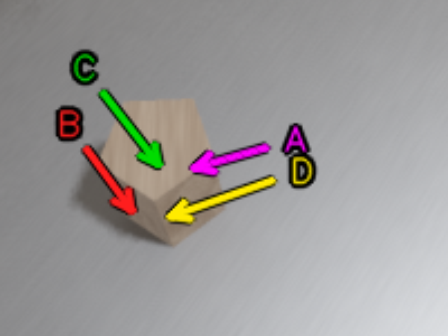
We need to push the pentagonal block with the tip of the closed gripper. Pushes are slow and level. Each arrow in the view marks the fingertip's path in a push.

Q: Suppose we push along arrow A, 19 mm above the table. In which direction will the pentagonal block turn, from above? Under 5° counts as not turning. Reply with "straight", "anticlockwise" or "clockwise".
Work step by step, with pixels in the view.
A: The push goes from [265, 147] to [194, 167].
In the view, it goes mostly left.
The center of mass is at [166, 171]. Projected to the push's height, it's at [167, 175].
The push's line passes through the center of mass.
Pushing left, through the center of mass, slides it with almost no turn.
Answer: straight
